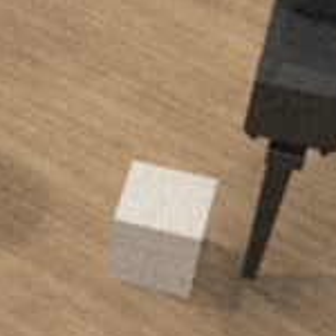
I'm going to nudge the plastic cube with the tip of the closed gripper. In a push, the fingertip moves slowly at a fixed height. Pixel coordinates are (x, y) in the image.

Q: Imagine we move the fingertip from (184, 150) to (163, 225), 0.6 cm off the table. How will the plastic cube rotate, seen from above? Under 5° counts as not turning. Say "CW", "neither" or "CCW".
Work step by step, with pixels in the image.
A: In the image, it goes mostly down.
The center of mass is at (160, 228). Projected to the push's height, it's at (157, 246).
The push's line passes through the center of mass.
Pushing down, through the center of mass, slides it with almost no turn.
Answer: neither
